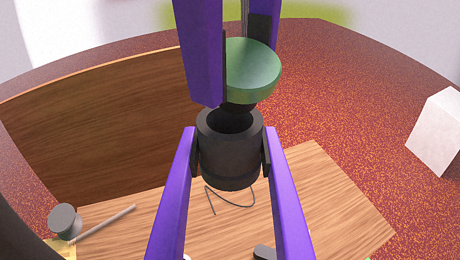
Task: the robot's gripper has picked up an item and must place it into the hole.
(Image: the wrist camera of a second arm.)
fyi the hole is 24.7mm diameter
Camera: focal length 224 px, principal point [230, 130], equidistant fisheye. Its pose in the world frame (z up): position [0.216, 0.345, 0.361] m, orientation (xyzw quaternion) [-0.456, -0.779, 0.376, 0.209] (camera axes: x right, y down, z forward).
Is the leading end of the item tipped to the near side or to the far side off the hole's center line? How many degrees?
22° to the far side
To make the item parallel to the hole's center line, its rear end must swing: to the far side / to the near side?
far side
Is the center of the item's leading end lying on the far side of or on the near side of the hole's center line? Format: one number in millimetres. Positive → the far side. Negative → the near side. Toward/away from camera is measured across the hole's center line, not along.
5
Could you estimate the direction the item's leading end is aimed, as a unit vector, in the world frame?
[-0.27, -0.27, -0.92]
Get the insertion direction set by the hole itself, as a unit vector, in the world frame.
[0.00, -0.01, -1.00]
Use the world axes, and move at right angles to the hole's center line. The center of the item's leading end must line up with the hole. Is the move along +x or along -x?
+x
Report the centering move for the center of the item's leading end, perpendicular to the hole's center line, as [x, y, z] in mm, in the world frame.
[6.1, -0.6, 0.0]
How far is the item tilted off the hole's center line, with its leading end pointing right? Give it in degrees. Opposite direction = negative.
-5
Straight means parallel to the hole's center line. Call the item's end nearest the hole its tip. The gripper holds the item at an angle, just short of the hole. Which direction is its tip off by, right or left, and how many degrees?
Left, 5 degrees
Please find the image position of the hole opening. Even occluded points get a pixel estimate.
[229, 118]
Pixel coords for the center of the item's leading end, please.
[236, 96]
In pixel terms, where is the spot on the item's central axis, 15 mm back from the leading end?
[240, 76]
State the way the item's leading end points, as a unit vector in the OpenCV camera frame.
[-0.08, 0.48, 0.87]
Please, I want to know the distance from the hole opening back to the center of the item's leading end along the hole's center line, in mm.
10
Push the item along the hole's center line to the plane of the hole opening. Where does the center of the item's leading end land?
[236, 113]
